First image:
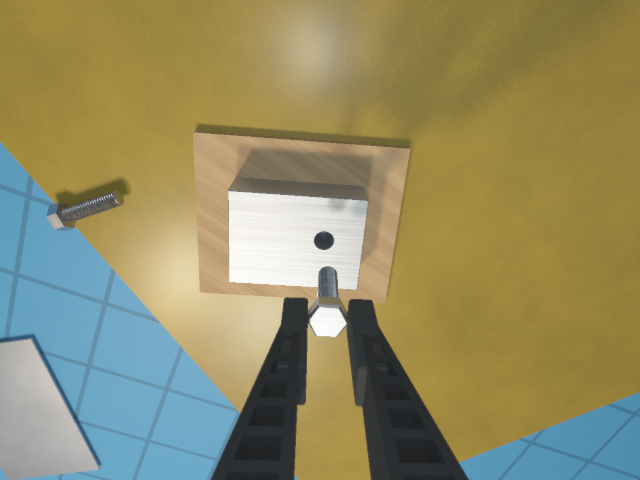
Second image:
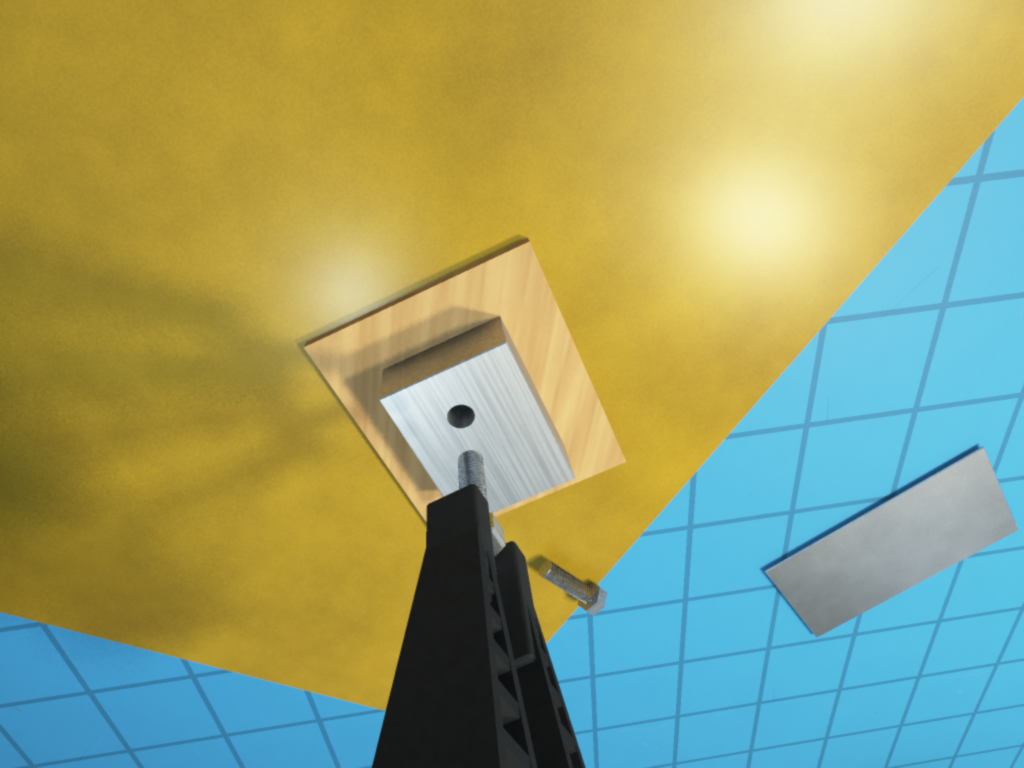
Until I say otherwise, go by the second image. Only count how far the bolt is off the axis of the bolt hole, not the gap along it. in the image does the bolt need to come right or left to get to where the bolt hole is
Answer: left

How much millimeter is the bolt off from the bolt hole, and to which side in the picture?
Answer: 2.0 mm to the right

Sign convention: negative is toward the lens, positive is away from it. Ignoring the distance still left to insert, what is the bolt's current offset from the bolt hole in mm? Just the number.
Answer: -2.1

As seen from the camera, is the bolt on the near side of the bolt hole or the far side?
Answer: near
